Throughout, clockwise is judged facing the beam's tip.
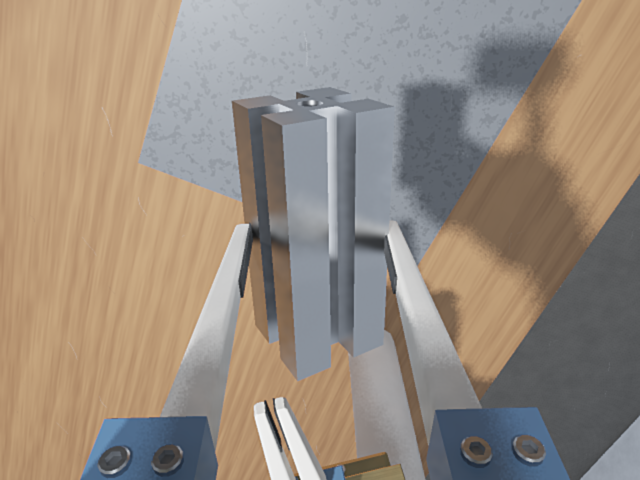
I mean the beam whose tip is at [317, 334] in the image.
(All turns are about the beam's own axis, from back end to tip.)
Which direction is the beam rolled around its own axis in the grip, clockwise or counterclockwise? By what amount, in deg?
Clockwise, 29°
